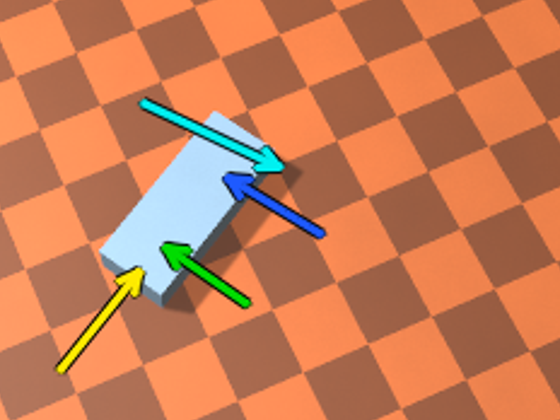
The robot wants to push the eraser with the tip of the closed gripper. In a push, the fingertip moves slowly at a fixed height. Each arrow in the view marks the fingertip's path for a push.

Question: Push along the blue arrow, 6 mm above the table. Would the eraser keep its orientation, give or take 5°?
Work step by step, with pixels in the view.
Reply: The push goes from (320, 233) to (228, 178).
In the view, it goes mostly left.
The center of mass is at (188, 208).
The push's line passes above the center of mass.
Pushing left, above the center of mass, turns it counterclockwise.
Answer: No
